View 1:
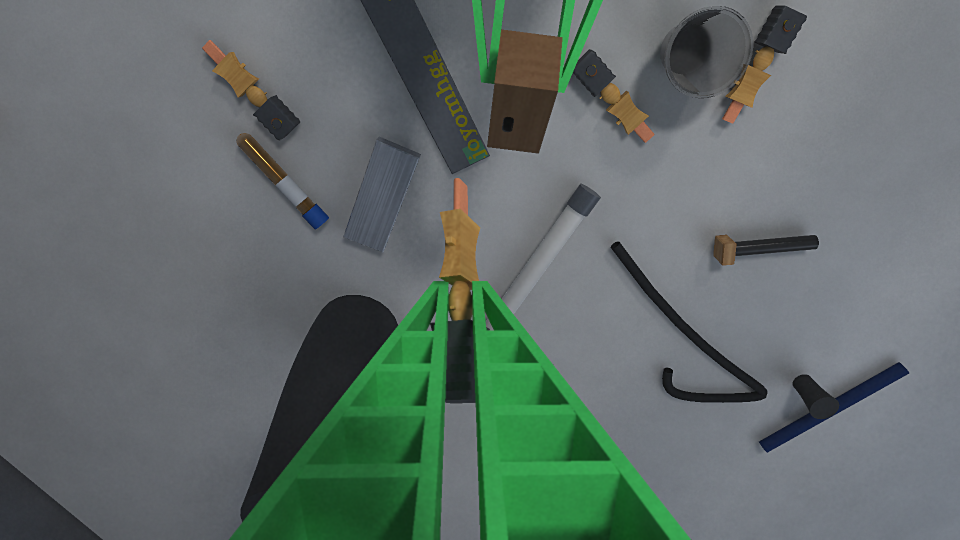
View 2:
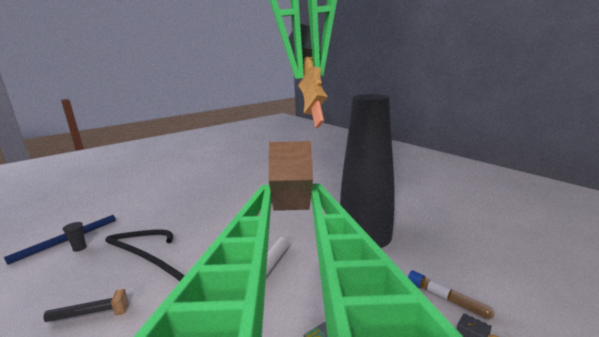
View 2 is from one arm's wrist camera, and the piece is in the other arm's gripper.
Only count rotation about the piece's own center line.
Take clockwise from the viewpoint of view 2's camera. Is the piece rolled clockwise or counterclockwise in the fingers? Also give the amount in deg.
Clockwise, 23°
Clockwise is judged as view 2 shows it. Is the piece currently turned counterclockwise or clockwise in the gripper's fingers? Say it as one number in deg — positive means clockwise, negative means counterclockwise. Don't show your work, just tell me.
23
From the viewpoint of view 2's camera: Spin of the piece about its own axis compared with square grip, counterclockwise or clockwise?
Clockwise
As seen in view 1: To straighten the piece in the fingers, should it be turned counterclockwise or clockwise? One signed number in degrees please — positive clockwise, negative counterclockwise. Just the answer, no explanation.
23
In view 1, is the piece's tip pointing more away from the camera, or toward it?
Away
